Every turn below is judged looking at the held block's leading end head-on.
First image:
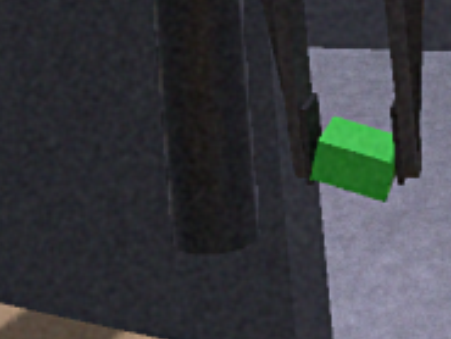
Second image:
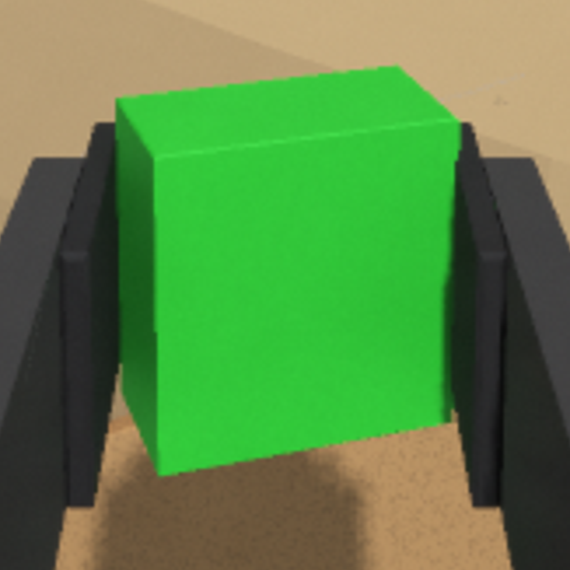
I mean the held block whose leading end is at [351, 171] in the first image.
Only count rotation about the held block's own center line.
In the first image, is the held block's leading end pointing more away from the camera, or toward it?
Toward
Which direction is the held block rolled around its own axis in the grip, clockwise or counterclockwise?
Clockwise
